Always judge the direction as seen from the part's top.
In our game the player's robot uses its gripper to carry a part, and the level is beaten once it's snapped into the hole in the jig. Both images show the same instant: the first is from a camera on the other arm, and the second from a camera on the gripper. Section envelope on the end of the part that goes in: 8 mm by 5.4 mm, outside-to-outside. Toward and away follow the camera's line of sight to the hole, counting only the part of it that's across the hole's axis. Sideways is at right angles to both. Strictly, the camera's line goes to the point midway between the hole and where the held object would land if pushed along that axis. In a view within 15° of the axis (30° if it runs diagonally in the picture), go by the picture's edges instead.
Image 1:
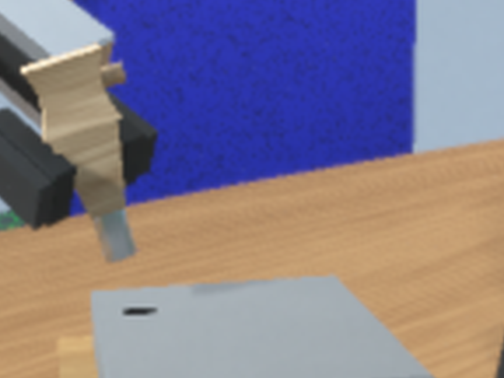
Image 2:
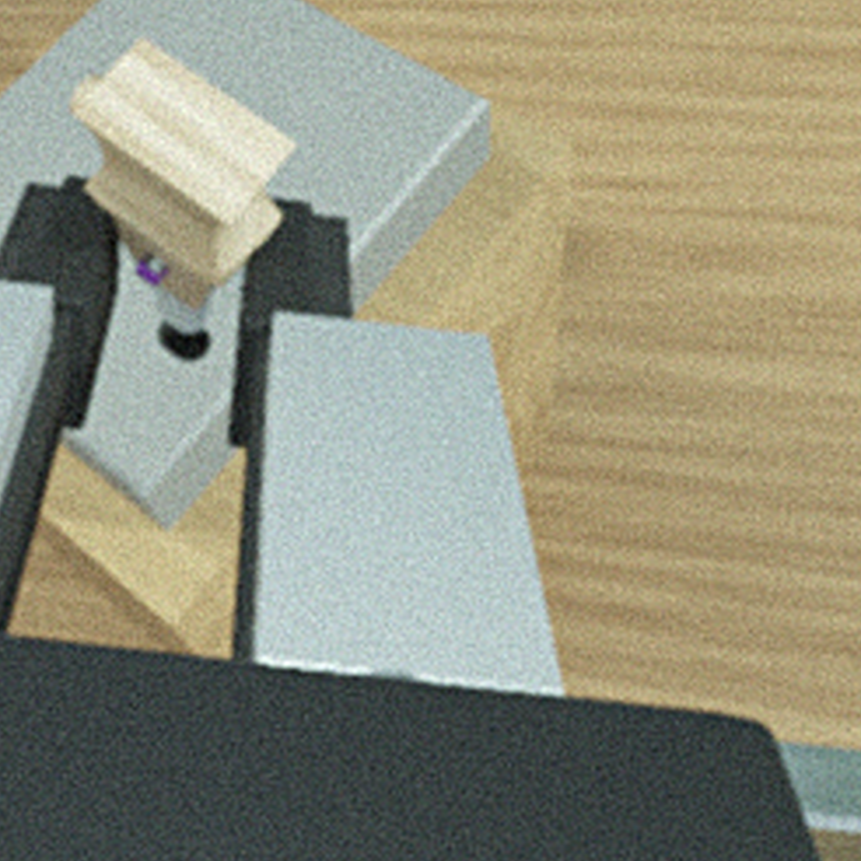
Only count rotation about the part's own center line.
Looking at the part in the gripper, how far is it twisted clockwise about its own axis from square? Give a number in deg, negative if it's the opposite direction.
+31.5

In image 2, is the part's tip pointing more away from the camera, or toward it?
Away
